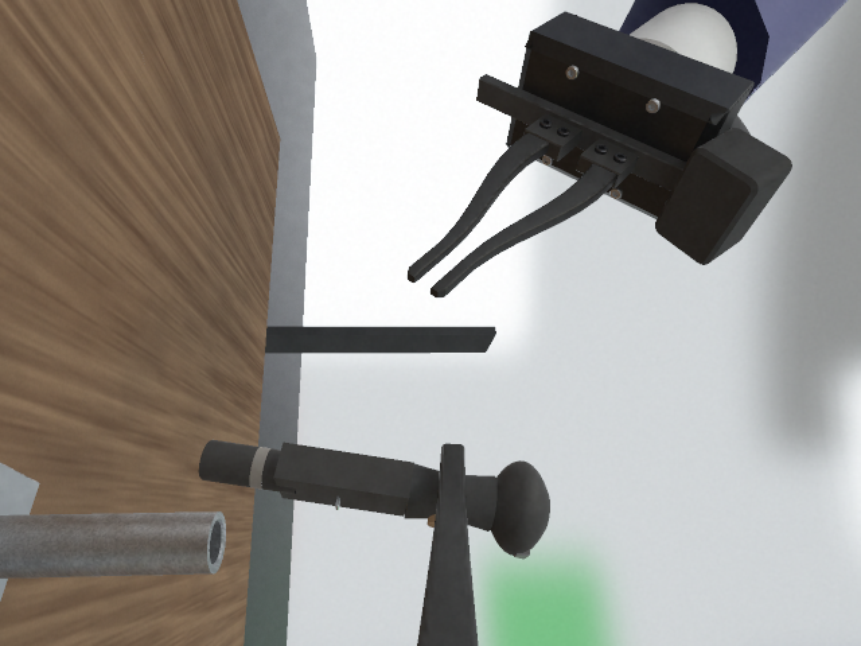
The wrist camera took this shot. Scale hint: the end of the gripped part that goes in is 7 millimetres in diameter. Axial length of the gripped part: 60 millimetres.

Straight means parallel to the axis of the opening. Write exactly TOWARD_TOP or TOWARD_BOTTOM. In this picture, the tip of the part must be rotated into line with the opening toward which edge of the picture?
TOWARD_BOTTOM
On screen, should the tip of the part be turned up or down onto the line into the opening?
down
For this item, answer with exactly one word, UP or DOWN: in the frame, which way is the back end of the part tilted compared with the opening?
DOWN
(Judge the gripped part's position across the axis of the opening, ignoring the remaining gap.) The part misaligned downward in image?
No
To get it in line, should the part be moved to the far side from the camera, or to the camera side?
To the far side from the camera, 17.0 mm.
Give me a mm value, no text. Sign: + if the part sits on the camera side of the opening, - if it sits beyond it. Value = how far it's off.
17.0
